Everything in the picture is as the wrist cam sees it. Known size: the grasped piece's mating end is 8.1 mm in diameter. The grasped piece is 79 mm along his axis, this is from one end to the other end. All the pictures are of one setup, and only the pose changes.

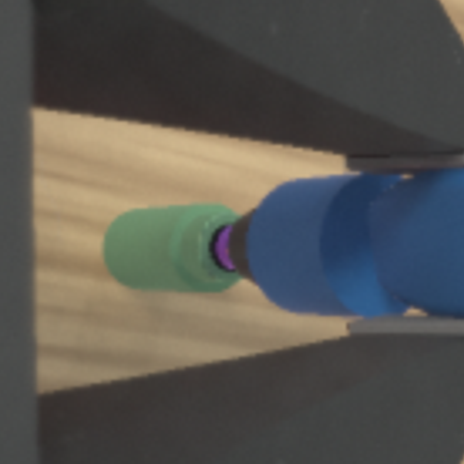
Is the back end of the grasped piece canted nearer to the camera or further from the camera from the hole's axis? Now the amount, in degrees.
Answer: 0°

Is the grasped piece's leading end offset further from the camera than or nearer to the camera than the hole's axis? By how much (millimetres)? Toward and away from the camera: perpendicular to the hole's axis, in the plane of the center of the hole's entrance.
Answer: 0 mm

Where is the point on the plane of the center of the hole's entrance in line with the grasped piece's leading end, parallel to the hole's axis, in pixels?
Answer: (230, 247)

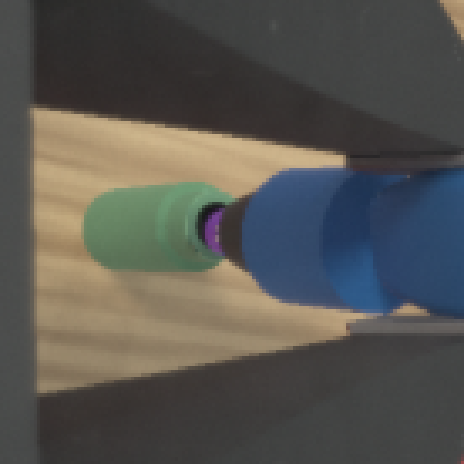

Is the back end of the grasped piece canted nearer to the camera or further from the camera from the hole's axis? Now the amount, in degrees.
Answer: 0°

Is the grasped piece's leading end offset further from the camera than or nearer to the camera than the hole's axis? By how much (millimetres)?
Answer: 0 mm

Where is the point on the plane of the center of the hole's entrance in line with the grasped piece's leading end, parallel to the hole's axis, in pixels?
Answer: (216, 232)

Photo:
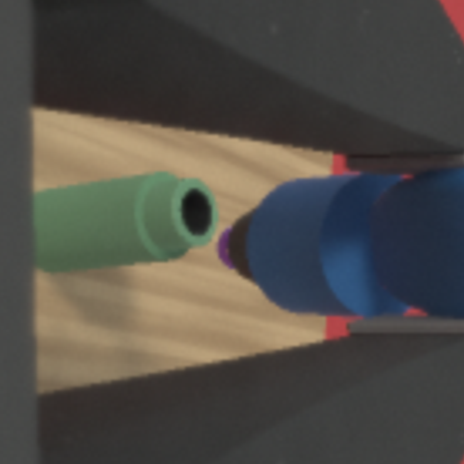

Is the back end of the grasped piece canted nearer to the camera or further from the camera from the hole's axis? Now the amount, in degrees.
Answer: Nearer, 23°

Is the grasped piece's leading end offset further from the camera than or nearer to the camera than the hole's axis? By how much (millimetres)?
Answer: Nearer, 1 mm

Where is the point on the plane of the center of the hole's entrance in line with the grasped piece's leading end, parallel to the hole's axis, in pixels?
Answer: (199, 251)
